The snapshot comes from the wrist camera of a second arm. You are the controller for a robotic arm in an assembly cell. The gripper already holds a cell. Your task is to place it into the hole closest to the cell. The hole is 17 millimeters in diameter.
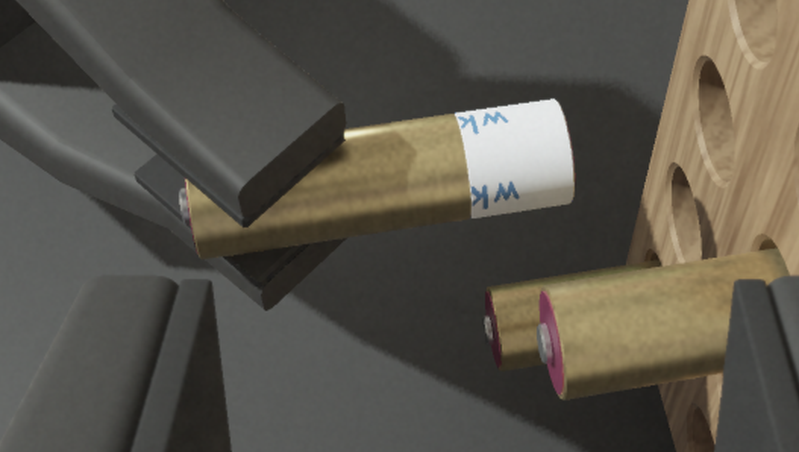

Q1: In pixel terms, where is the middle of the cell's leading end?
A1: (563, 151)

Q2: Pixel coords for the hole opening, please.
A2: (712, 121)

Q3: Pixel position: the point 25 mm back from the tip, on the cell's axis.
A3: (380, 178)

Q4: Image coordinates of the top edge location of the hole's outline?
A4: (703, 60)

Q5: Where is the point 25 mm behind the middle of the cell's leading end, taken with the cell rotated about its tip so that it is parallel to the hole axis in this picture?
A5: (380, 178)

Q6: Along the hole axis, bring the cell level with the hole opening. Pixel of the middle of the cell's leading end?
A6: (715, 128)

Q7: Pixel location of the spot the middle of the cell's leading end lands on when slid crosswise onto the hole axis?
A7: (561, 143)

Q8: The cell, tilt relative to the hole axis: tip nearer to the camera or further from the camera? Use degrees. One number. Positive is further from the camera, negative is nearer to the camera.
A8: 0.1

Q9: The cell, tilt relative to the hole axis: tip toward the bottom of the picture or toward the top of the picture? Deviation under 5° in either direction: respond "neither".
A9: neither
